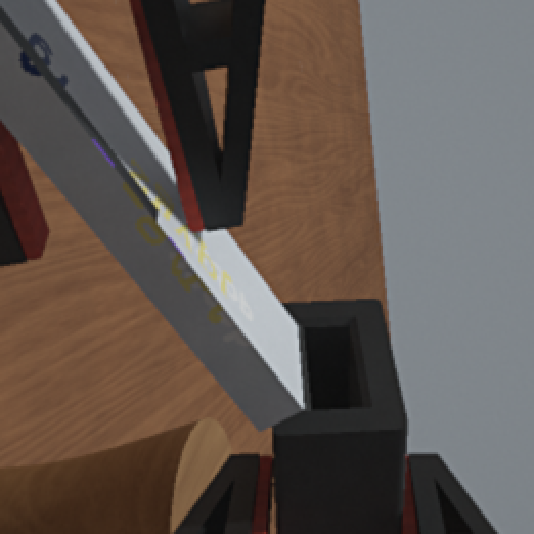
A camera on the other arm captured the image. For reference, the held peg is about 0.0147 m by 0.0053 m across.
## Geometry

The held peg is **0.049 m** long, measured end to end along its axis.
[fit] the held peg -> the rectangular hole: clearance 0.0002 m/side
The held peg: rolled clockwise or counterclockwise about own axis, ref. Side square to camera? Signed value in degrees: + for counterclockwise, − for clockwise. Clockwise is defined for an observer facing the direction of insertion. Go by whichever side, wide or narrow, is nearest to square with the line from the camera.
-21

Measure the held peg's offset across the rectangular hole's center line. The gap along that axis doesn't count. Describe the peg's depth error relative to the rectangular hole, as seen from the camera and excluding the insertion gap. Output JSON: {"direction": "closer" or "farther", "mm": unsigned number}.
{"direction": "closer", "mm": 6}

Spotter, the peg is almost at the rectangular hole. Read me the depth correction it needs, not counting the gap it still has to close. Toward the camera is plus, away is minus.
-6 mm

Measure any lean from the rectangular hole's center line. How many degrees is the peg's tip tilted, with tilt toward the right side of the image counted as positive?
30°

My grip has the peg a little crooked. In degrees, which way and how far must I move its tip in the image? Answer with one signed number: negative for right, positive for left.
30°

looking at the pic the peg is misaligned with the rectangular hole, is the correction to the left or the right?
to the right

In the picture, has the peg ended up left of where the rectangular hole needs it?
Yes

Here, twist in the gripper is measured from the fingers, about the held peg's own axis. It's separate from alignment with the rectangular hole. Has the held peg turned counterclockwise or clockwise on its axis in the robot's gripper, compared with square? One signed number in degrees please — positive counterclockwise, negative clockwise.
0
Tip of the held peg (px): (279, 376)
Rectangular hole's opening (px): (331, 360)
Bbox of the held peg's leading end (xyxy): [257, 326, 303, 432]
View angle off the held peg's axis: 57°
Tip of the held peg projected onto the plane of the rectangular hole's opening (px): (280, 396)
